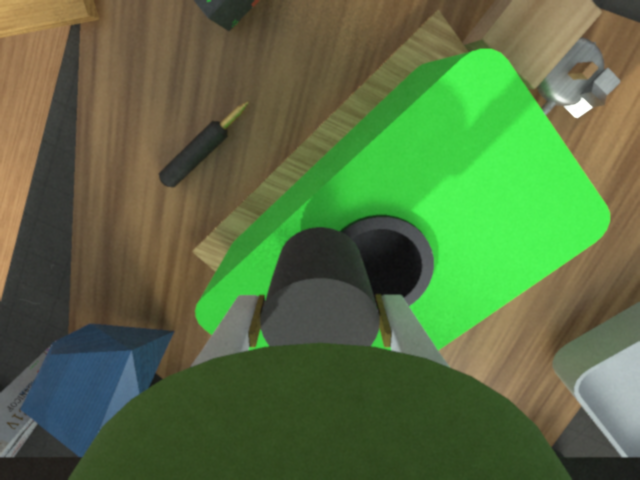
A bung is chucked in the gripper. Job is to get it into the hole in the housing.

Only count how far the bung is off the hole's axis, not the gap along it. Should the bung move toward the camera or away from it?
away
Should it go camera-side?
No.
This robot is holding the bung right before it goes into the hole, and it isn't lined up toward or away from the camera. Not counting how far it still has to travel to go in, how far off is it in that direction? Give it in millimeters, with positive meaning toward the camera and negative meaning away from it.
+9.5 mm
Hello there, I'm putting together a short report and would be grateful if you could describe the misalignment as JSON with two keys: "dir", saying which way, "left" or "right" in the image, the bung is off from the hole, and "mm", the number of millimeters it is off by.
{"dir": "left", "mm": 20.1}
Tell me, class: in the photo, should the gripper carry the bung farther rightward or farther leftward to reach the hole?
It should carry it farther rightward.
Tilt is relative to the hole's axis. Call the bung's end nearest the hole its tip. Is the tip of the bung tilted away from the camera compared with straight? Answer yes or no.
no
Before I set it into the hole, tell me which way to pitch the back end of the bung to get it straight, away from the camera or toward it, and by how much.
Toward the camera by 9°
